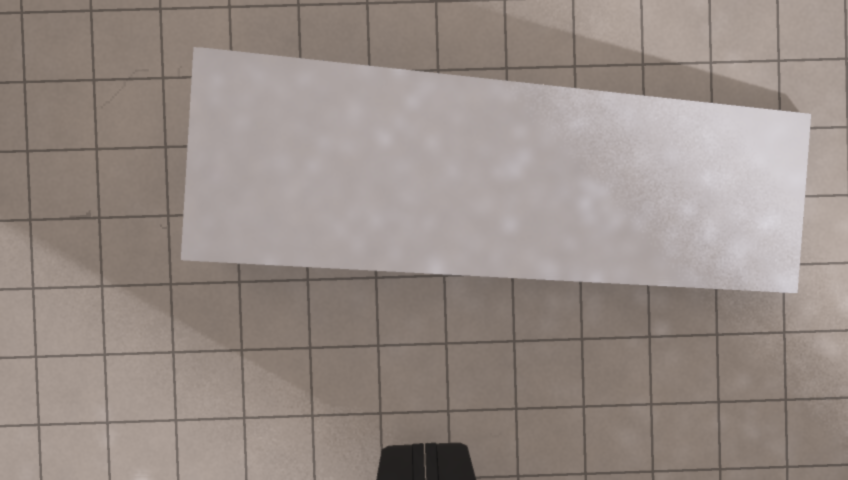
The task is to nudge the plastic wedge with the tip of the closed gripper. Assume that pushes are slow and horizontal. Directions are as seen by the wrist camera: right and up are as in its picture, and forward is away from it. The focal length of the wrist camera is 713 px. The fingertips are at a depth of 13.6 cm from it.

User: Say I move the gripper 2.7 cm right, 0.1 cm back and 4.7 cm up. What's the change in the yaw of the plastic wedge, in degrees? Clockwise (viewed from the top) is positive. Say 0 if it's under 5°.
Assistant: -19

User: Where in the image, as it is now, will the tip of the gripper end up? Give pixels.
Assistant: (566, 207)

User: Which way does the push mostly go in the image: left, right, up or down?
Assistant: up

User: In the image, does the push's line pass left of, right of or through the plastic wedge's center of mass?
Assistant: Right of it

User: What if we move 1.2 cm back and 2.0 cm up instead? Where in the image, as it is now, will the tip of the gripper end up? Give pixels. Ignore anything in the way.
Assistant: (424, 360)

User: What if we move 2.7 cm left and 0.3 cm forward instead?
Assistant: (287, 448)

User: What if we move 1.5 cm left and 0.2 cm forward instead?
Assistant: (348, 450)

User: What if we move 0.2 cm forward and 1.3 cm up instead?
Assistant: (424, 383)

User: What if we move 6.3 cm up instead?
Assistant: (424, 121)

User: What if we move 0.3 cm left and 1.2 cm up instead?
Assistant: (410, 391)
